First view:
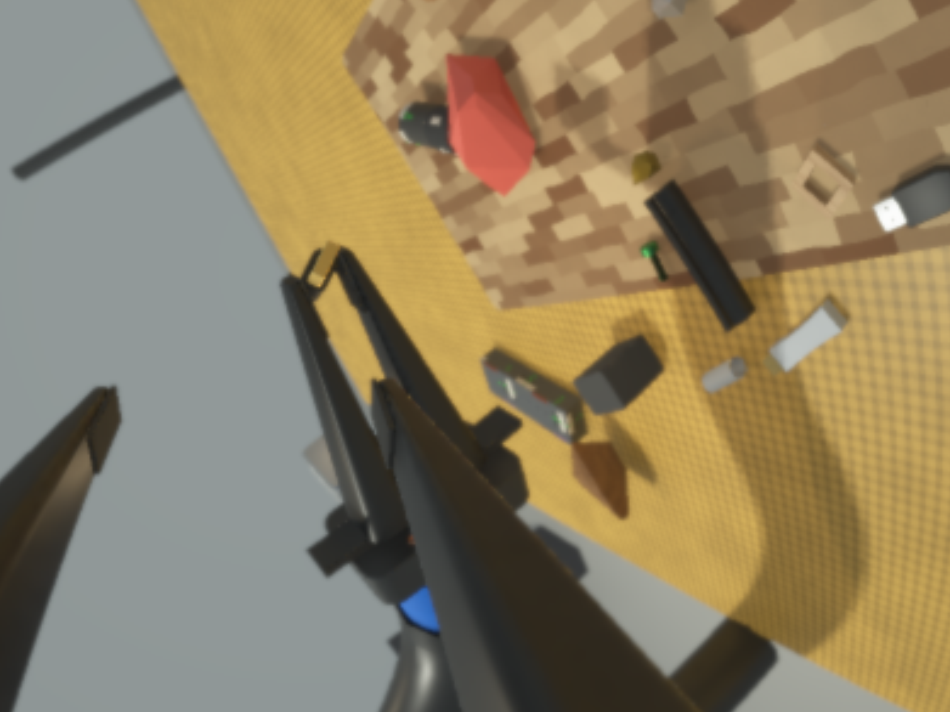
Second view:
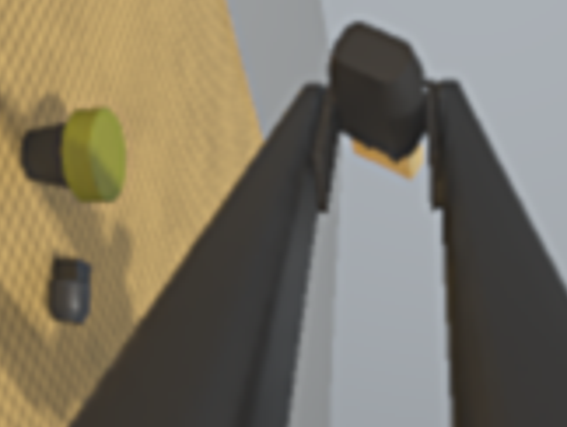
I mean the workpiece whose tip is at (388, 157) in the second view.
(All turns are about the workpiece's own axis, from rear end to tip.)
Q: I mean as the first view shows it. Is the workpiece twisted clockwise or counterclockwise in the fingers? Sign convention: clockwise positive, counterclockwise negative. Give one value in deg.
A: -29
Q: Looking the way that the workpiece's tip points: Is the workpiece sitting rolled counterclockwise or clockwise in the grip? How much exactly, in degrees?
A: 29° clockwise
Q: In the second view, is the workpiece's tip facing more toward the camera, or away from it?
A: Away
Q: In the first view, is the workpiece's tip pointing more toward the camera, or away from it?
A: Toward
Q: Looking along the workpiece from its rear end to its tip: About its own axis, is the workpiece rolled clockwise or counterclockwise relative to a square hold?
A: Clockwise
